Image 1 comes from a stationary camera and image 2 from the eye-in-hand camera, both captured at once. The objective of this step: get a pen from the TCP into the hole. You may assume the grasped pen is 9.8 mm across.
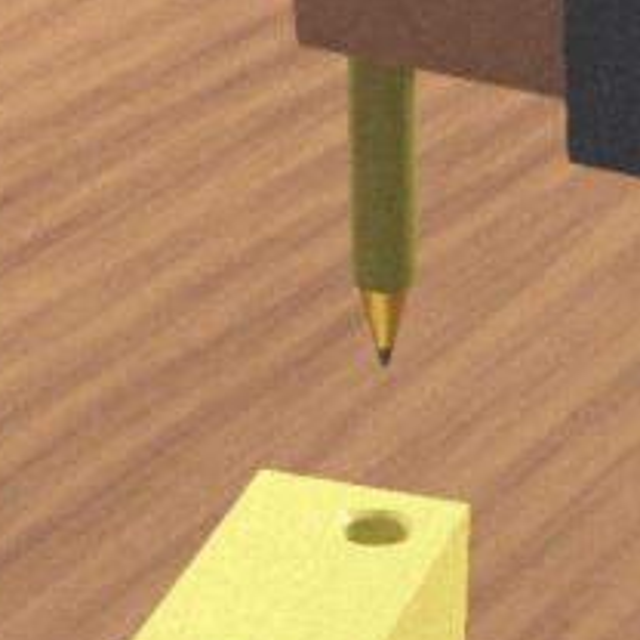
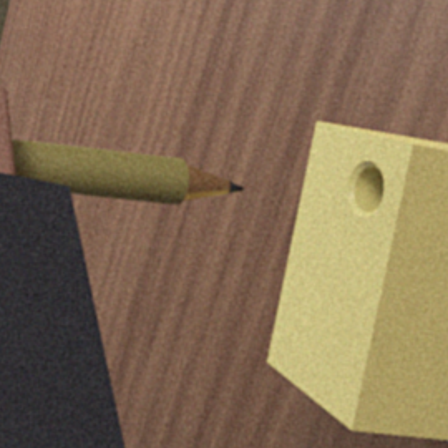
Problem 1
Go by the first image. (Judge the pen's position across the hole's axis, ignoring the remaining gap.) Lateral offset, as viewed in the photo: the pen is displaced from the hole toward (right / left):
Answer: Right

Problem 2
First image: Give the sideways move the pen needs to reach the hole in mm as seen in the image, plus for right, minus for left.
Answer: -1.0 mm

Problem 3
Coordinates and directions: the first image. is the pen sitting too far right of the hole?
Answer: yes

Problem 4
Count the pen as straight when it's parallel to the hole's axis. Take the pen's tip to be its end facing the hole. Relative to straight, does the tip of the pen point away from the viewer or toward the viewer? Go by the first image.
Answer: away

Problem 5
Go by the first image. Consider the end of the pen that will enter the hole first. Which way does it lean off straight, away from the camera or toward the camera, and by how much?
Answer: Away from the camera, 2°

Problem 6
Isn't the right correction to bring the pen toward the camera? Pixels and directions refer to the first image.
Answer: No

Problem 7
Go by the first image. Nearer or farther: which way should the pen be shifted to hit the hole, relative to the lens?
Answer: Farther

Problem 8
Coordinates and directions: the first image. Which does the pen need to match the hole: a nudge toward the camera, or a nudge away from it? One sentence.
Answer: It needs a nudge away from the camera.

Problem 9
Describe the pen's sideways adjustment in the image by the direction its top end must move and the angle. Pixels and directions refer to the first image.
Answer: Right, 2°
